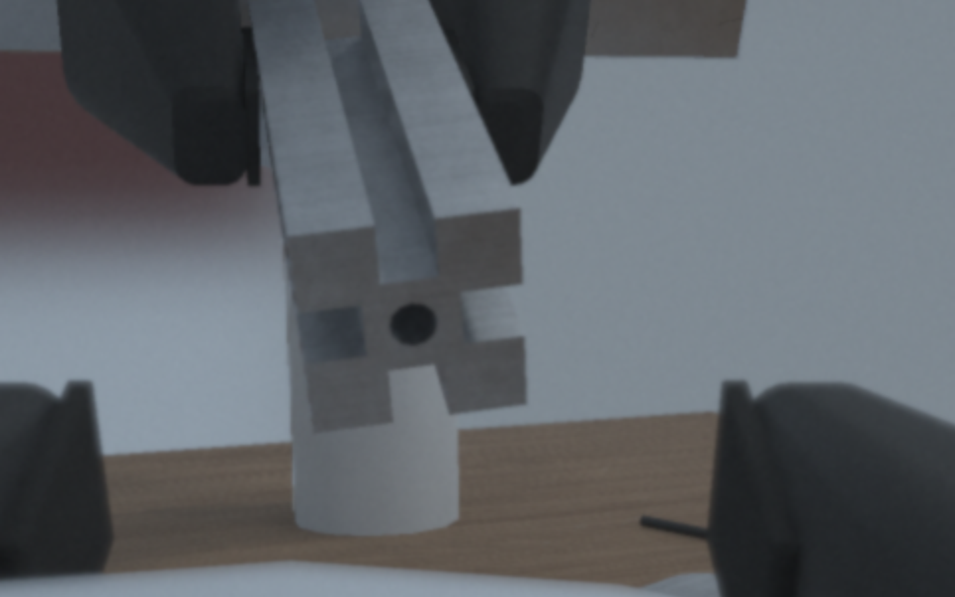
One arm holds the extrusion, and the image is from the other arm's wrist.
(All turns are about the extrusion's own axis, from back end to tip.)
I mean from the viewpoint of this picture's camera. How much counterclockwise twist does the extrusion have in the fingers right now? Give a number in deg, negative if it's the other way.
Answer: 6.6

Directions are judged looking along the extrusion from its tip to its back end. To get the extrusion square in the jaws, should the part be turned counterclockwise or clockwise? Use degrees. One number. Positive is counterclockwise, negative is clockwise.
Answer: -6.6

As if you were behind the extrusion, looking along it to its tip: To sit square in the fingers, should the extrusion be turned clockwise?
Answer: no

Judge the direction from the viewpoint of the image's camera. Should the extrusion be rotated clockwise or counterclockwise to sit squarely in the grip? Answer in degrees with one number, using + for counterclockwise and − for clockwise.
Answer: -6.6
